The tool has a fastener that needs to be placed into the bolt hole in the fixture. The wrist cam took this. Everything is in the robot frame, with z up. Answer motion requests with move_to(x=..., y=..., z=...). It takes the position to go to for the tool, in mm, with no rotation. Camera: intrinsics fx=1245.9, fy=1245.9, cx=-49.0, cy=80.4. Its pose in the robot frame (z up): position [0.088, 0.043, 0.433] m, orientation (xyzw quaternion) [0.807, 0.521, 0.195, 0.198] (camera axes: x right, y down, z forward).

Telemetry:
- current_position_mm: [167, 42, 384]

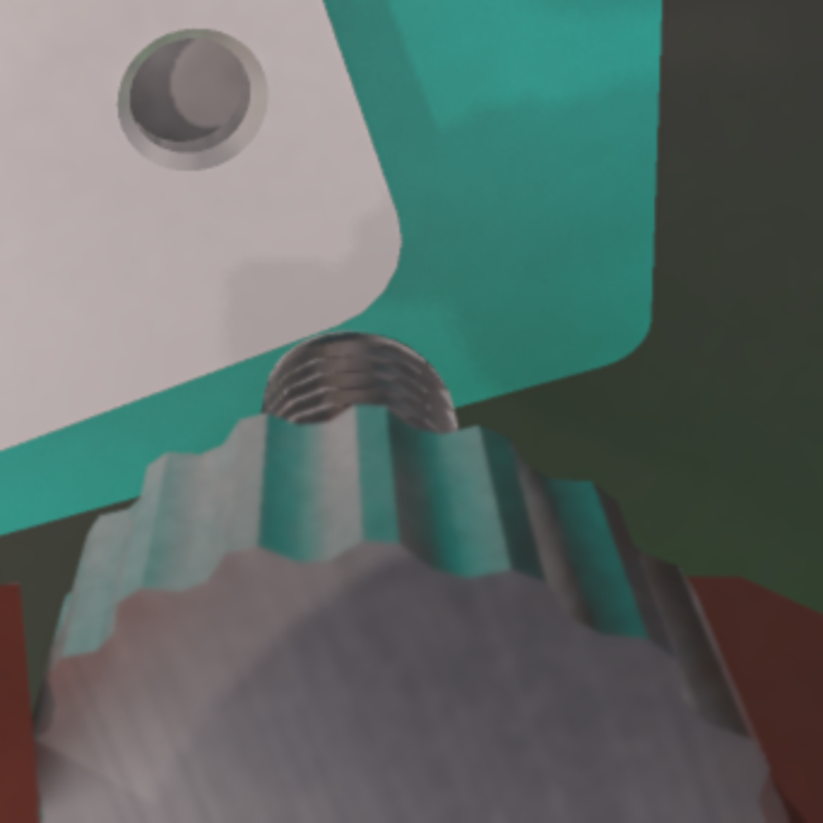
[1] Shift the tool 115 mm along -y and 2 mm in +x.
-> move_to(x=169, y=-73, z=384)
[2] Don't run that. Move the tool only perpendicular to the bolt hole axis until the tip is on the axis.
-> move_to(x=163, y=43, z=383)
